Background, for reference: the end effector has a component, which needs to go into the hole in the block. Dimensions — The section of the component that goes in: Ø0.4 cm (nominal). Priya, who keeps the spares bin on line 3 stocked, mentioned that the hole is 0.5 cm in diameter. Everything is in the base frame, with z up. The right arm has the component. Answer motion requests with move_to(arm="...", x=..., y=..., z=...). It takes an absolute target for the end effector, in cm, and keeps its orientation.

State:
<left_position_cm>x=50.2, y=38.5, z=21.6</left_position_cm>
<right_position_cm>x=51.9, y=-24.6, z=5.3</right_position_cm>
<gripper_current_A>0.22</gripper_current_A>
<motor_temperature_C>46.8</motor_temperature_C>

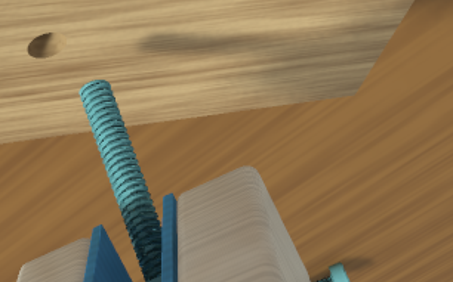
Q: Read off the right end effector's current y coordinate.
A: -24.6
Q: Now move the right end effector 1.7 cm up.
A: move_to(arm="right", x=51.9, y=-24.6, z=7.0)
